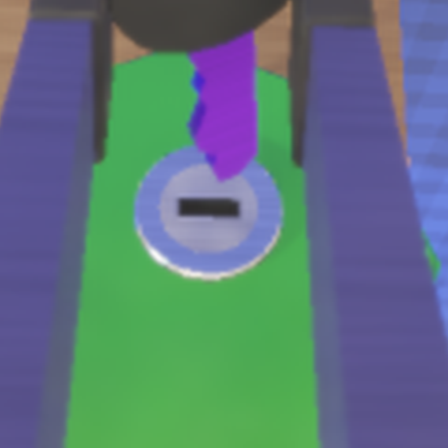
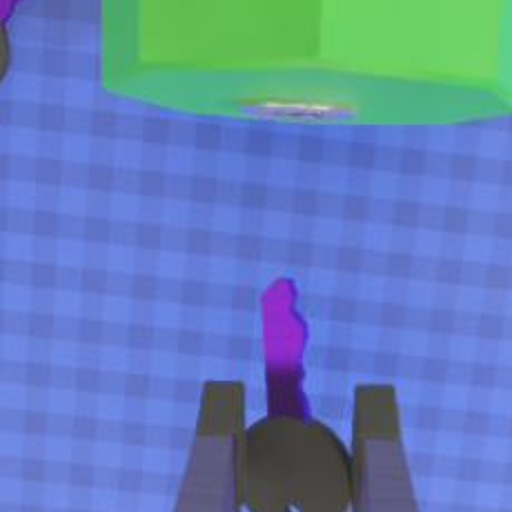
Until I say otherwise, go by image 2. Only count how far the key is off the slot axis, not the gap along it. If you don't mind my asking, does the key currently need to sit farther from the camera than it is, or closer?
farther
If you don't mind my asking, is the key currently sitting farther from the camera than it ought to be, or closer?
closer
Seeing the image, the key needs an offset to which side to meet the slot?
The right
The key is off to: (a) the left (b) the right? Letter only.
a
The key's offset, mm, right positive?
-1.3 mm
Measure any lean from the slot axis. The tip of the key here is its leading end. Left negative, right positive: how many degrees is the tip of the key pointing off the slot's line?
-5°
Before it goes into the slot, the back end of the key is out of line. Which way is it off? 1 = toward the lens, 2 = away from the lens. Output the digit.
2
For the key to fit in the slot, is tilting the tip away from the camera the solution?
Yes
